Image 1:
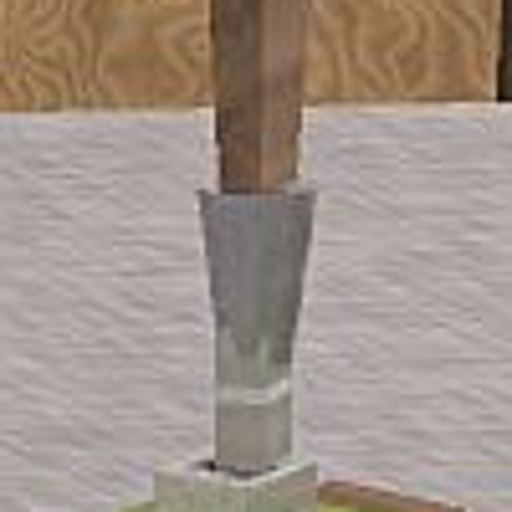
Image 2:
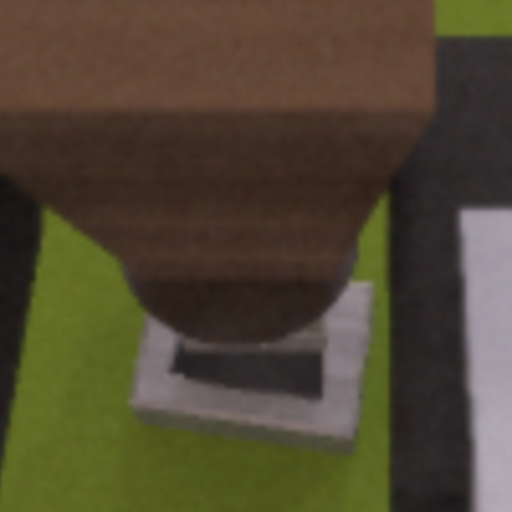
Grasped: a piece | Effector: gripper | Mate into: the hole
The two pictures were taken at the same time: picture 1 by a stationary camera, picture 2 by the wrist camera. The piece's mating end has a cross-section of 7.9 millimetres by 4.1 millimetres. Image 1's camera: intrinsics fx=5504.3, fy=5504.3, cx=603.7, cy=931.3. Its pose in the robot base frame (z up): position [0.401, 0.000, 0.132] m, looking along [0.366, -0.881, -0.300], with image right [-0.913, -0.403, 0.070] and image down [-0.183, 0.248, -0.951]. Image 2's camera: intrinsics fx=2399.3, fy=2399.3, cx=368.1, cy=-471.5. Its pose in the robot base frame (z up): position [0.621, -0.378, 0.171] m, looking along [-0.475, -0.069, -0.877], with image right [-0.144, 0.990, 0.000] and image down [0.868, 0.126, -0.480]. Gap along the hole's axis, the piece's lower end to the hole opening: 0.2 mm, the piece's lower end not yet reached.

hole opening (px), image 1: (237, 461)
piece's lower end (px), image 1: (254, 461)
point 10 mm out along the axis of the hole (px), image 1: (243, 339)
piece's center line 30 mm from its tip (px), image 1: (259, 88)
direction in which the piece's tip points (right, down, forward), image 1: [-0.03, 0.96, 0.29]
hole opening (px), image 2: (252, 342)
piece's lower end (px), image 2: (257, 313)
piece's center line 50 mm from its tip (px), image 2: (203, 107)
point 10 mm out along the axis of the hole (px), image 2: (244, 307)
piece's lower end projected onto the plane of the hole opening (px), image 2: (257, 313)
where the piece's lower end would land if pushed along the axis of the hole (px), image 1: (254, 464)
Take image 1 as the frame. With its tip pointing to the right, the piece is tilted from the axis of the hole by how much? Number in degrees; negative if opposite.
2
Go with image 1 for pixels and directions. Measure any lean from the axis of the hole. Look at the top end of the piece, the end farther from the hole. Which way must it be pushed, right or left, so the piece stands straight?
Right
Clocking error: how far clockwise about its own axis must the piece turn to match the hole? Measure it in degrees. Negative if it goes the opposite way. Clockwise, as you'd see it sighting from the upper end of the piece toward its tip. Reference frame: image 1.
8
